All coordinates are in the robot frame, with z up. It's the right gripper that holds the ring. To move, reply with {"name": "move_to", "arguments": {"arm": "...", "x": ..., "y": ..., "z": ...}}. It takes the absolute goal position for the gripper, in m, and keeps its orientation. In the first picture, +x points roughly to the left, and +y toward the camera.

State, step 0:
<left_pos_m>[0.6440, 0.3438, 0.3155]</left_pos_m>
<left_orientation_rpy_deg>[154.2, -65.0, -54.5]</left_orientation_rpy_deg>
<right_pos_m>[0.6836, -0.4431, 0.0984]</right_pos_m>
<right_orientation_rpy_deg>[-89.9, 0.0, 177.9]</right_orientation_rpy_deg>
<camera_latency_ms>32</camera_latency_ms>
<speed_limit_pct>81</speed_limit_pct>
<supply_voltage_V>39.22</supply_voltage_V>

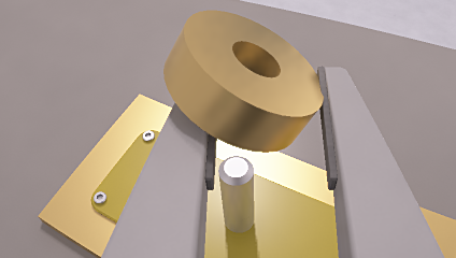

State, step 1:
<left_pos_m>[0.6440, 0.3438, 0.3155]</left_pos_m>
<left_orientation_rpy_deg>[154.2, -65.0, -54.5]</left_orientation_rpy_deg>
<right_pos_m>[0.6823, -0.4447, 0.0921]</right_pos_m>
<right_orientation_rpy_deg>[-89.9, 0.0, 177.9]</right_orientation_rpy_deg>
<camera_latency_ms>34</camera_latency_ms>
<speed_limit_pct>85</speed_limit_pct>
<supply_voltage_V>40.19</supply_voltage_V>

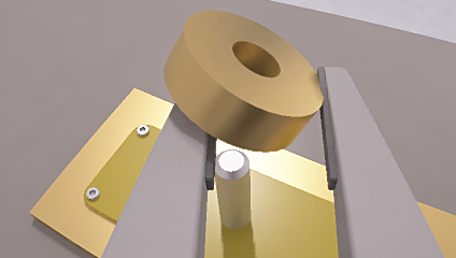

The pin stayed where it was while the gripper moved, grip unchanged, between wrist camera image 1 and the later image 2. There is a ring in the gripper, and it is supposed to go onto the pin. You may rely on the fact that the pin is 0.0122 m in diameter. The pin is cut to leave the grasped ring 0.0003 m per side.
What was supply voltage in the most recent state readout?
40.19 V
